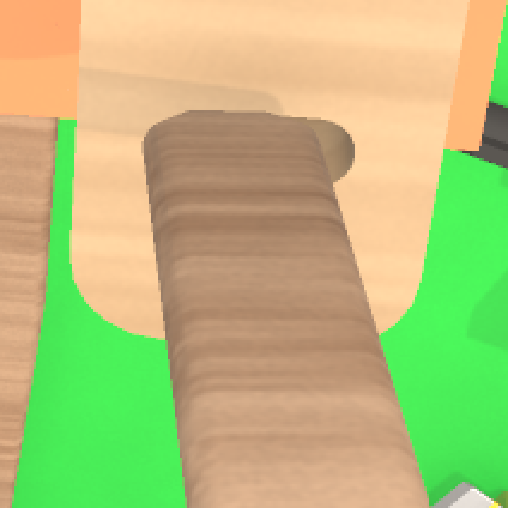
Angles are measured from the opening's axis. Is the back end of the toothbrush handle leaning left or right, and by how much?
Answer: Right, 5°
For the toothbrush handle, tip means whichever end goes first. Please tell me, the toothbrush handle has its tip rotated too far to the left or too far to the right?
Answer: Too far to the left.
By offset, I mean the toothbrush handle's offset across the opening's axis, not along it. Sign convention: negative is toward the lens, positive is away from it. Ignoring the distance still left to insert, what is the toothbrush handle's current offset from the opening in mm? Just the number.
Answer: -3.3
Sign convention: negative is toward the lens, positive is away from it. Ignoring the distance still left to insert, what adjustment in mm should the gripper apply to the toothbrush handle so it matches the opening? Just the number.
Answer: 3.3
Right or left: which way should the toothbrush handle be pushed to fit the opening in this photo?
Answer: It should be pushed to the right.
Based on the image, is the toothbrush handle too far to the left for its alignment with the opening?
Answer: Yes
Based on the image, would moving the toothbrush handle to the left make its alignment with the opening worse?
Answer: Yes
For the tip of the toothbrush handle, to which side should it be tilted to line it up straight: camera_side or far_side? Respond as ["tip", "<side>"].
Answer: ["tip", "camera_side"]
